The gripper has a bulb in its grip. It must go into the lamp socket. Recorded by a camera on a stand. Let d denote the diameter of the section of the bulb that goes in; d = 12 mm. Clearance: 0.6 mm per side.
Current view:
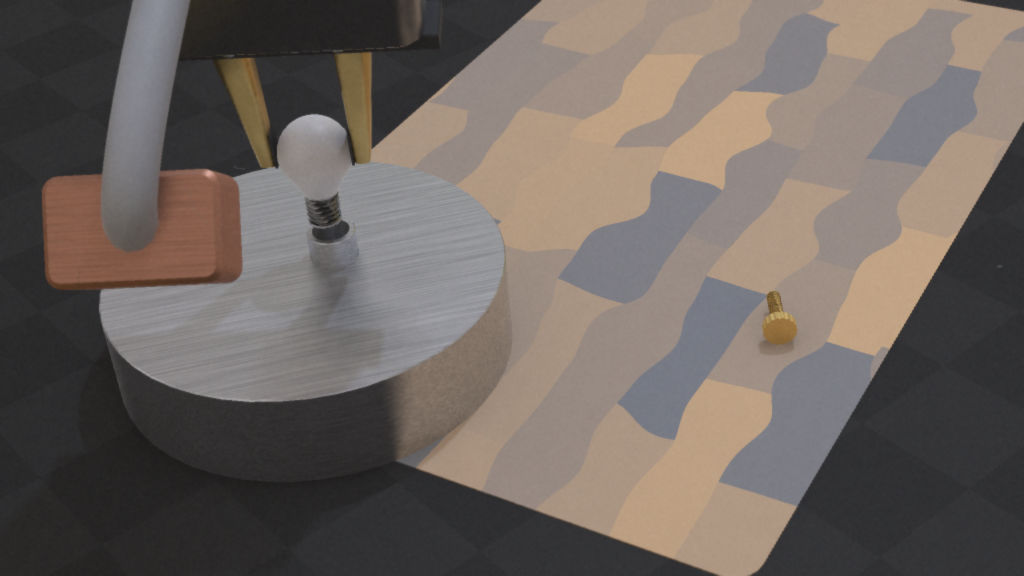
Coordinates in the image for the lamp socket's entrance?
(330, 229)
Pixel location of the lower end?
(325, 220)
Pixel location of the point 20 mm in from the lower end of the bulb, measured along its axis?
(317, 170)
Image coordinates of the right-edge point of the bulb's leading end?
(341, 217)
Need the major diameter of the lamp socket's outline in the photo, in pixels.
38
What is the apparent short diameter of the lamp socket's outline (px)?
21
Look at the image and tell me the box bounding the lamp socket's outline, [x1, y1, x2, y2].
[311, 219, 349, 240]
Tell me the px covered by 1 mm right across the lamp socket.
2.9
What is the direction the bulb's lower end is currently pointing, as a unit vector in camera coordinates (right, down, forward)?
[0.07, 0.82, 0.56]
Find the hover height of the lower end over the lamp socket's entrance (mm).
4.1
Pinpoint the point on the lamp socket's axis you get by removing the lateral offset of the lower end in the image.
(329, 220)
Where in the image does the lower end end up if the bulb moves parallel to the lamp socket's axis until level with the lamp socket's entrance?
(326, 229)
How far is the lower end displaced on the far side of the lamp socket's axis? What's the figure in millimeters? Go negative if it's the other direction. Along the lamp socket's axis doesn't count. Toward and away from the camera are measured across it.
0.3
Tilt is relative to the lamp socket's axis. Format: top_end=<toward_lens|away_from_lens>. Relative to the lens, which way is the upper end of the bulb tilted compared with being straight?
top_end=away_from_lens
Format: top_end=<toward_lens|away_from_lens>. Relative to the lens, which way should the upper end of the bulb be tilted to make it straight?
top_end=toward_lens
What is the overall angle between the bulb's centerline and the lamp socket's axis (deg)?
2
